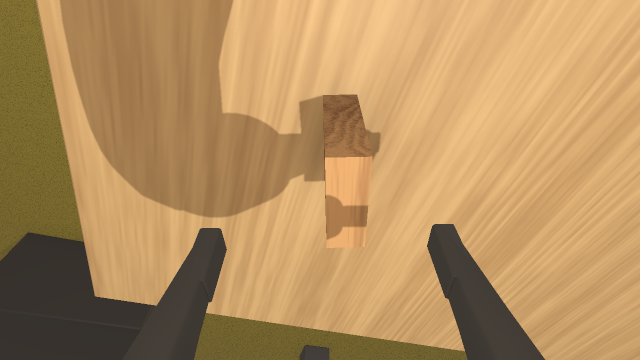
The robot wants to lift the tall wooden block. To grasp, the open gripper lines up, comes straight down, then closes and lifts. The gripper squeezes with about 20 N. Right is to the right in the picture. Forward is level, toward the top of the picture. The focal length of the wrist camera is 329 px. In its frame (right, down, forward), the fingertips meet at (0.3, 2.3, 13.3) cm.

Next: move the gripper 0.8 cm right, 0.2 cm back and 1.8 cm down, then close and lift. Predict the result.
The fingers miss it, and close on air.

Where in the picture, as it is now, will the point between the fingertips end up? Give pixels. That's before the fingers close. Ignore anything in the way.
(343, 211)

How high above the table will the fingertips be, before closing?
6.8 cm
